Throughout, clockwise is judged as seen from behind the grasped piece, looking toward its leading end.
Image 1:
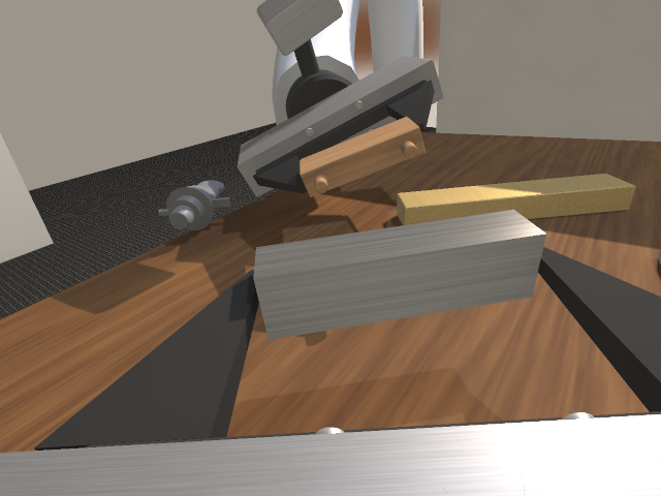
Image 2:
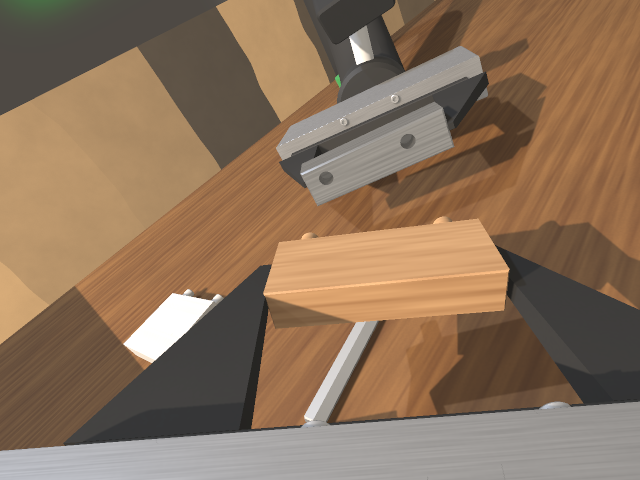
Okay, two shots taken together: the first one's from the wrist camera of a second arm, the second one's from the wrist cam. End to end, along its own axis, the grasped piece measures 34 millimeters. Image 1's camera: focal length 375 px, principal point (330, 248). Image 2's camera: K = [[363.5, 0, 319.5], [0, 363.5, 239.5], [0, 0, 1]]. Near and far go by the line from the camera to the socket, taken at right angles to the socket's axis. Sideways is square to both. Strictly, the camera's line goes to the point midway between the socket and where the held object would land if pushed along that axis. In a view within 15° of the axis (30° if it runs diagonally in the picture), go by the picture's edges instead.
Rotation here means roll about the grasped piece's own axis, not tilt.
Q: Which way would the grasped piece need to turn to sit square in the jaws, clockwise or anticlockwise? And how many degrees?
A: 4.8 degrees clockwise
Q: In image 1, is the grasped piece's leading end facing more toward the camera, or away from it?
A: Toward
